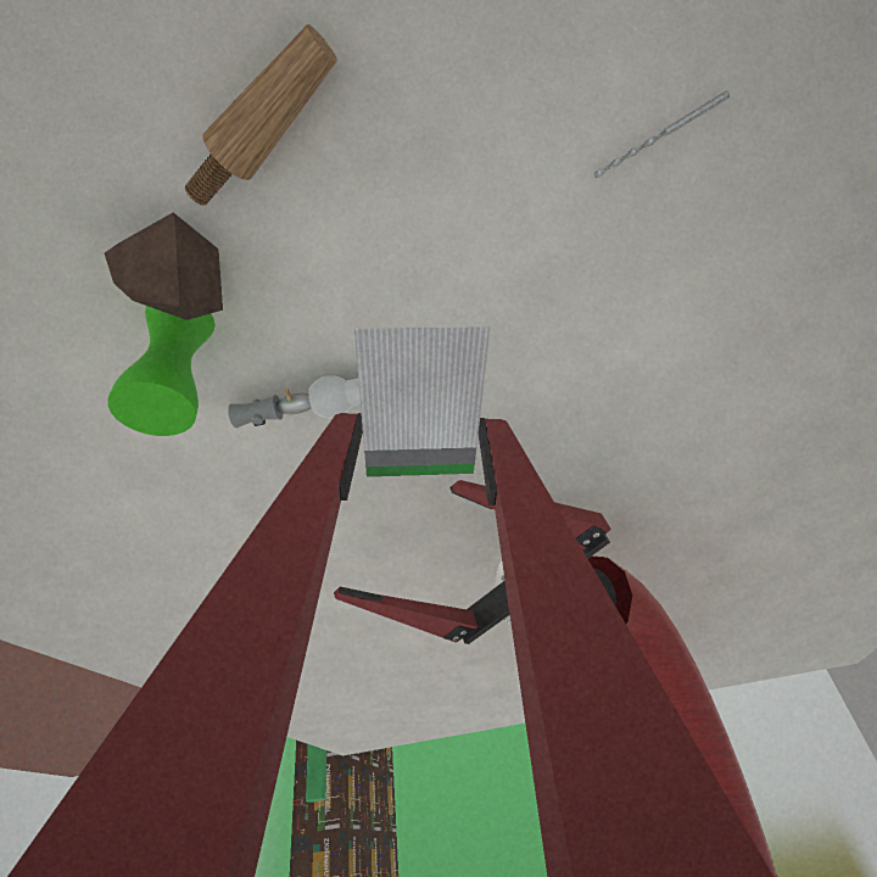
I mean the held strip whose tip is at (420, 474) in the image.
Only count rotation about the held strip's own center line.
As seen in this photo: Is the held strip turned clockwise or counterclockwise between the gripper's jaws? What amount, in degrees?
counterclockwise, 5 deg

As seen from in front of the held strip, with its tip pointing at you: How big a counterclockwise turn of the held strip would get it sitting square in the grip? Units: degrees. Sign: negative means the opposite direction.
5

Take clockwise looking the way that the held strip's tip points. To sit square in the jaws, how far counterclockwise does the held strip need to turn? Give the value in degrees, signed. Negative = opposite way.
-5

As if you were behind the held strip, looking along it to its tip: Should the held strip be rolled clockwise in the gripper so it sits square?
yes
